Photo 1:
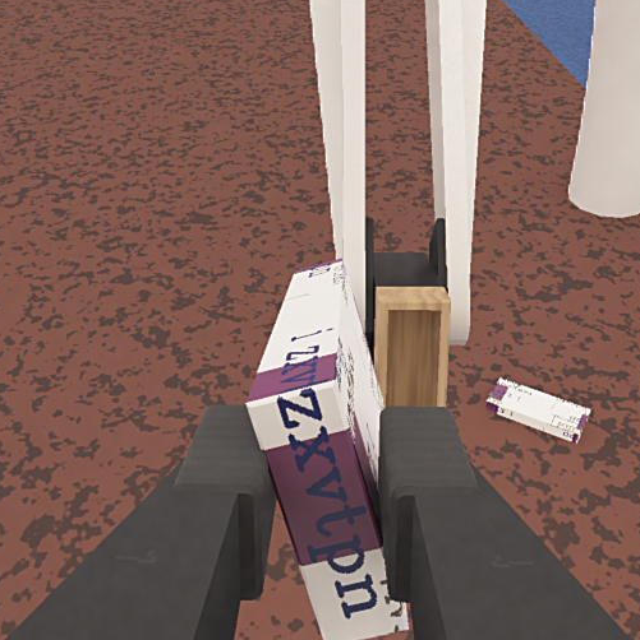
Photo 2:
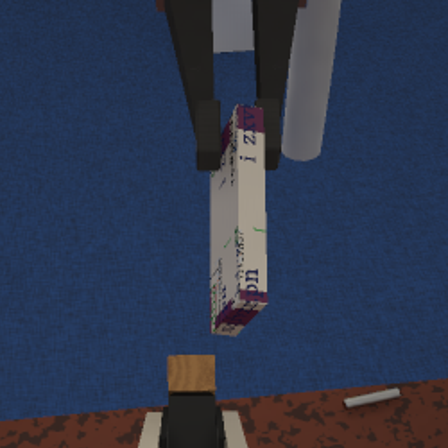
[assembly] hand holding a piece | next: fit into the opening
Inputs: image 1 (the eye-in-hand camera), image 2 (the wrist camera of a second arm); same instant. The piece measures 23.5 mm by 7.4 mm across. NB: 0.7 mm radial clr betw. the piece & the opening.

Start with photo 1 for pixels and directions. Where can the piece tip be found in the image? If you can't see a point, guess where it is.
(340, 336)
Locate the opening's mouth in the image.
(412, 380)
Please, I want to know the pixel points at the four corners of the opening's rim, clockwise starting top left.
(388, 309), (441, 310), (434, 446), (384, 446)
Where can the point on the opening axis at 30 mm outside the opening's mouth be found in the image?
(433, 458)
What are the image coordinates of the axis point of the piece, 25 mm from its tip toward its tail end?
(337, 392)
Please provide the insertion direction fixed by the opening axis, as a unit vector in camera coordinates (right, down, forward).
[0.02, -0.28, 0.96]
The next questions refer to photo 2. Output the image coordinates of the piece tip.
(237, 320)
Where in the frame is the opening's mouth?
(191, 372)
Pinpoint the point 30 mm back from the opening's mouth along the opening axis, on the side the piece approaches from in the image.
(190, 273)
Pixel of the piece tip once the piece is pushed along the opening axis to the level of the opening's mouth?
(238, 357)
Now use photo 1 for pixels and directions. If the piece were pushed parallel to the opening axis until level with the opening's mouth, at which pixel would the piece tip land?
(340, 317)
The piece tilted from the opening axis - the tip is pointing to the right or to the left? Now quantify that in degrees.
1° right
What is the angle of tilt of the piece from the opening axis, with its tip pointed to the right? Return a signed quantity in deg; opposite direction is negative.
1
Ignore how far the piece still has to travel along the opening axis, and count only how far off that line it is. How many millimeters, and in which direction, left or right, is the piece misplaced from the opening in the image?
10.3 mm, left
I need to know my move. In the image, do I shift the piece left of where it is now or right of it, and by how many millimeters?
Right of it, 10.3 mm
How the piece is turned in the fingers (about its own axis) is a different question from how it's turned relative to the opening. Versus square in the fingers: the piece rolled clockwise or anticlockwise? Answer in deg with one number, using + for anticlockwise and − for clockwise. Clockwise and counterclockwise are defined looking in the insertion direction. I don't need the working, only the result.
16
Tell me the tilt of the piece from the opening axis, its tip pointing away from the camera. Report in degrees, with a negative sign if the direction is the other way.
1
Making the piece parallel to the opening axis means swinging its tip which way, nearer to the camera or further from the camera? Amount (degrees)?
1° nearer
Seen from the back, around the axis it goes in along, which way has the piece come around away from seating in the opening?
Counterclockwise
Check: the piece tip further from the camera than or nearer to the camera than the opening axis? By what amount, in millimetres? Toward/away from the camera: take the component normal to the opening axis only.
12.9 mm nearer
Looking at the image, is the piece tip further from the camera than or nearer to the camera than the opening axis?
nearer
